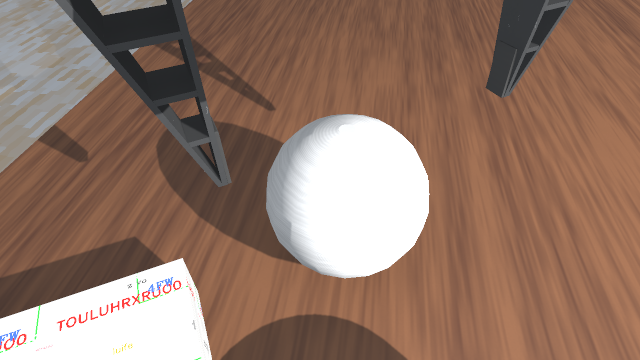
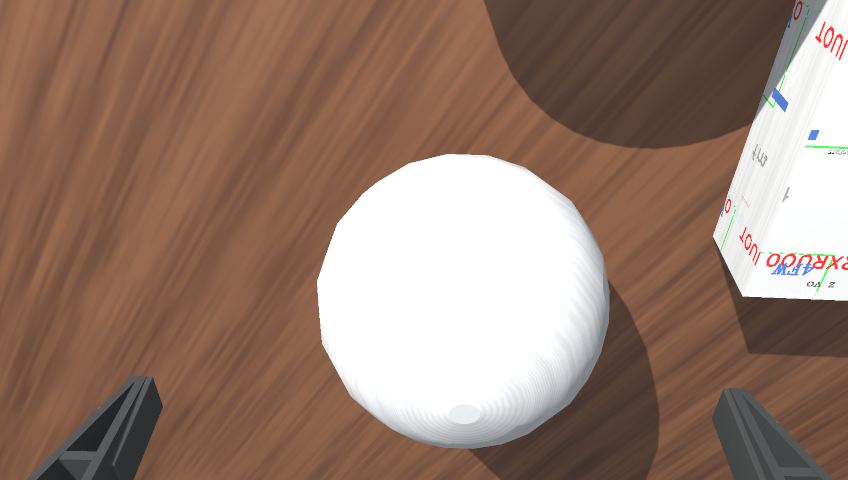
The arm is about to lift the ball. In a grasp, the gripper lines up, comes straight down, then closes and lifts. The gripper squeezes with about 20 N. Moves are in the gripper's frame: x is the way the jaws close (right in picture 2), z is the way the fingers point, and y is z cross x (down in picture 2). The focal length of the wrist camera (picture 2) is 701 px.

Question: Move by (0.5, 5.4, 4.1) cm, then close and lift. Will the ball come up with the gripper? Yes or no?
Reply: No

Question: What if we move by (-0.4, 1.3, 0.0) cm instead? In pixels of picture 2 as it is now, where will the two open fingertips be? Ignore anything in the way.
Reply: (154, 434) and (680, 446)

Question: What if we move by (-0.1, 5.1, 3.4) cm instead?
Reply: (241, 420) and (625, 429)

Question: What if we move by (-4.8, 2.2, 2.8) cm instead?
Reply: (16, 355) and (448, 364)
